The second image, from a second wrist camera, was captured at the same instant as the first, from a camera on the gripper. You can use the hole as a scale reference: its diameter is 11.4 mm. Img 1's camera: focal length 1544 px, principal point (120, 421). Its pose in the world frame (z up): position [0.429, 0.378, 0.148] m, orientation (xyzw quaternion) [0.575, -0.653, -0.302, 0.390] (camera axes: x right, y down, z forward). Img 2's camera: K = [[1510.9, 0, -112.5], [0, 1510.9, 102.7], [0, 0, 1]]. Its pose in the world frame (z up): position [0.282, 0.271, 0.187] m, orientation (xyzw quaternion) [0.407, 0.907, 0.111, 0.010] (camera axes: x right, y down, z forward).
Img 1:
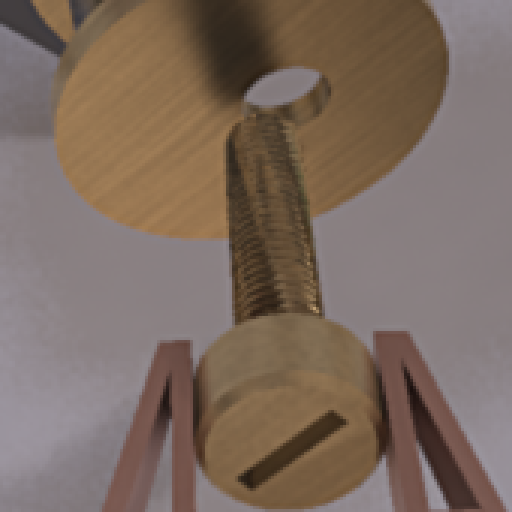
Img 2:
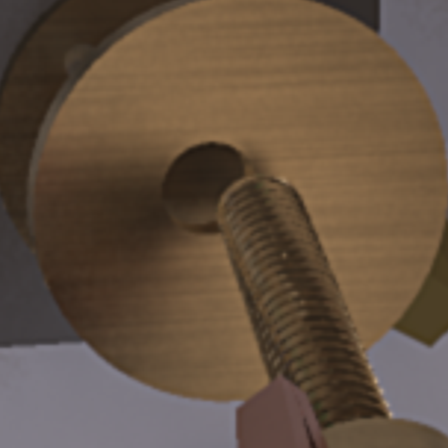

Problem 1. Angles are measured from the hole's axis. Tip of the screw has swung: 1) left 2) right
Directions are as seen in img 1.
2
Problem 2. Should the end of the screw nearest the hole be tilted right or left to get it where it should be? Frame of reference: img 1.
left
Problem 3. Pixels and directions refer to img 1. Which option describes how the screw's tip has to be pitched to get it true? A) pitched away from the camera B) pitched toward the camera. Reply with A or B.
B
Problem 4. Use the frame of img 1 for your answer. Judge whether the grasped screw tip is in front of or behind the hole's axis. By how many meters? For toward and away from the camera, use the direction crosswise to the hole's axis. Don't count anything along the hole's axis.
Behind, 0.0013 m
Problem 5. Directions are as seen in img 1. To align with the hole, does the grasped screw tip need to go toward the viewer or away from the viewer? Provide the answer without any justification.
Toward
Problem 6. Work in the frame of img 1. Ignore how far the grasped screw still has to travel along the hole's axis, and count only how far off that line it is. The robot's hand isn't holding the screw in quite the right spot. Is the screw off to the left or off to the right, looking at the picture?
It's off to the left.
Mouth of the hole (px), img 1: (286, 100)
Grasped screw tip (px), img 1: (262, 145)
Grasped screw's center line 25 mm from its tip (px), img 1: (273, 265)
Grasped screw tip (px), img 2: (258, 206)
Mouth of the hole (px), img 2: (209, 188)
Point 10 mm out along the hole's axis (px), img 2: (234, 212)
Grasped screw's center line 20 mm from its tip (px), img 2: (298, 316)
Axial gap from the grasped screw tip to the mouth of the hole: 0.0047 m
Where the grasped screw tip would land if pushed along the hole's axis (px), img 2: (245, 195)
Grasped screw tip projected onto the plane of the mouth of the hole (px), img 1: (254, 117)
